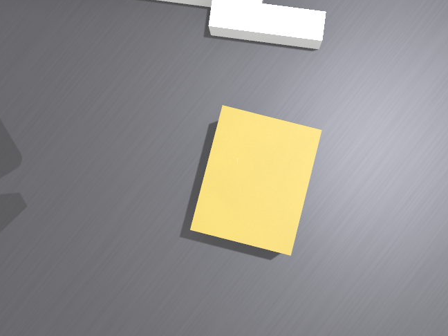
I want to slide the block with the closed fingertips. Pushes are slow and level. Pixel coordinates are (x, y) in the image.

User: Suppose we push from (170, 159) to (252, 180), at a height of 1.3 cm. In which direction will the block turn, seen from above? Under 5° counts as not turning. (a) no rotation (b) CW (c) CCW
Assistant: a
